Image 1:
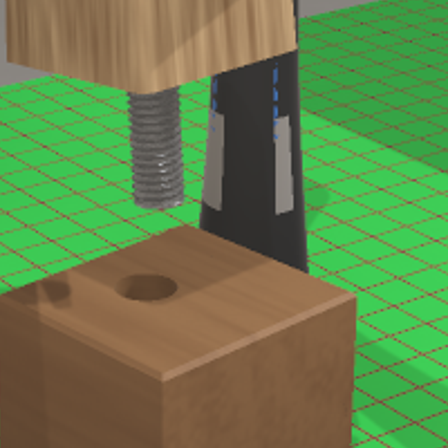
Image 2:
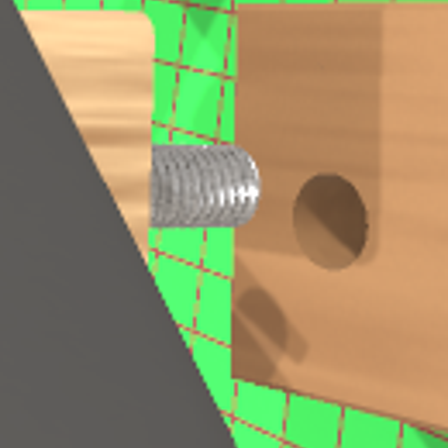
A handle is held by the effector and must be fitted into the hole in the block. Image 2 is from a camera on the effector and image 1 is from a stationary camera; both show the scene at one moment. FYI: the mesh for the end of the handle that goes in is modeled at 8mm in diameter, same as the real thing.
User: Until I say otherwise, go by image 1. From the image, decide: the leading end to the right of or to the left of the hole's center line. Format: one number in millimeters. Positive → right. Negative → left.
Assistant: 2.0
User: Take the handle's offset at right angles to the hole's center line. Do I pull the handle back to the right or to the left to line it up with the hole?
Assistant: left
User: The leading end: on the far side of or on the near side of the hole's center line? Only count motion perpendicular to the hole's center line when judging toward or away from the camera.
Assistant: far side
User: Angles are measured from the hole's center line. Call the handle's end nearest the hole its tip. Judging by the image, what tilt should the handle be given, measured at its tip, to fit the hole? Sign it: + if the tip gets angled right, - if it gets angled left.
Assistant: -3°
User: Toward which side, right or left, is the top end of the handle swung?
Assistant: left
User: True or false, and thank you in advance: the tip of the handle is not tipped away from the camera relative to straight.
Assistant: True
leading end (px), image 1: (159, 201)
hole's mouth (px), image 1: (145, 287)
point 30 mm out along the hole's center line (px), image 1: (144, 98)
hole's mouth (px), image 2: (329, 221)
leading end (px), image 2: (234, 185)
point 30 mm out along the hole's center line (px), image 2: (103, 233)
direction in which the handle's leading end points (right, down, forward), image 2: [0.86, 0.08, 0.51]
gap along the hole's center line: 12.5 mm
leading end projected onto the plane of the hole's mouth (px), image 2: (322, 182)
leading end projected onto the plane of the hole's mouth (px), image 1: (159, 277)
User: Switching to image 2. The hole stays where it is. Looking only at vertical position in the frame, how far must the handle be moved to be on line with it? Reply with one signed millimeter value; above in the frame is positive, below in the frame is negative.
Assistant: -3.9 mm
